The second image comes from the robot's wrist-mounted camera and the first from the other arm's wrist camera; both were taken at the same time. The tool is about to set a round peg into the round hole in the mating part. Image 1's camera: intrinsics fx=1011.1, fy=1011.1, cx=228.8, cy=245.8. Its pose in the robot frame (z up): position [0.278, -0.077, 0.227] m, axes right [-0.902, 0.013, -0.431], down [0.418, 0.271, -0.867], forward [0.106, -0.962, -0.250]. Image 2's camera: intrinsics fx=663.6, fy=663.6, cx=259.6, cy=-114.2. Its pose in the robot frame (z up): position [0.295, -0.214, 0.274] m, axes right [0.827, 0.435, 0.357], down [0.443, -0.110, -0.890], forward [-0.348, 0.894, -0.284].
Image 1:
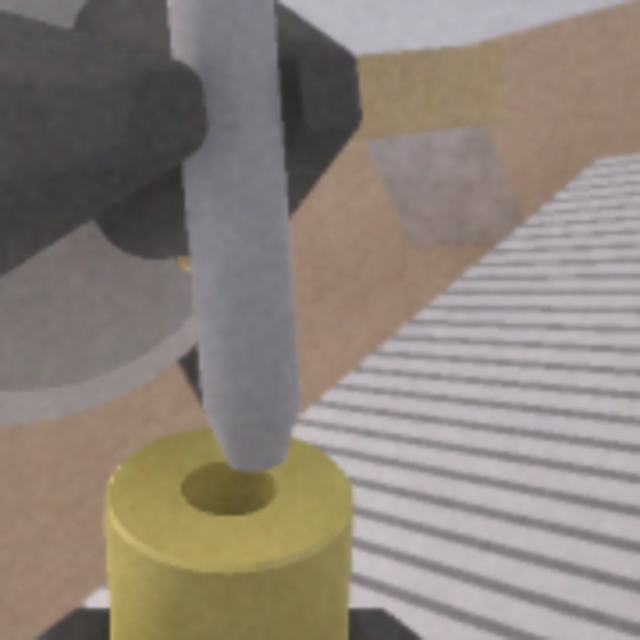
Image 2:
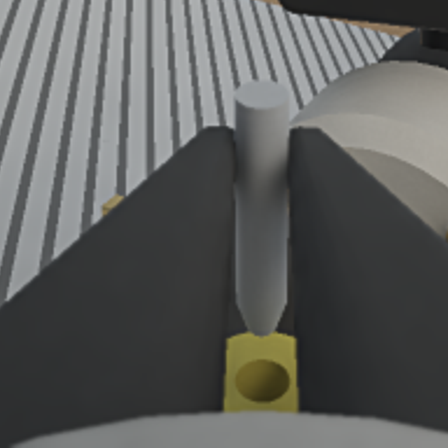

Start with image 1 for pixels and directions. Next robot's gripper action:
Tilt the round peg's back end 5 degrees right and 9 degrees to the near side, pivoting on its tip. Shift the round peg 2.0 mm left and 3.5 mm to the far side. Then slide it straight in.
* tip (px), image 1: [256, 459]
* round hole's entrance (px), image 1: [229, 487]
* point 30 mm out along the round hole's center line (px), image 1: [229, 90]
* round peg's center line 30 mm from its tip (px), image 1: [222, 21]
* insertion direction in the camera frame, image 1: [0.00, 0.94, 0.35]
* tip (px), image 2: [261, 323]
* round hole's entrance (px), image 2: [262, 380]
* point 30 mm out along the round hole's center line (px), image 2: [263, 151]
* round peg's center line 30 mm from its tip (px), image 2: [261, 123]
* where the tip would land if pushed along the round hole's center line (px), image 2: [261, 357]
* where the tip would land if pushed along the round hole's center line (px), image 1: [255, 515]
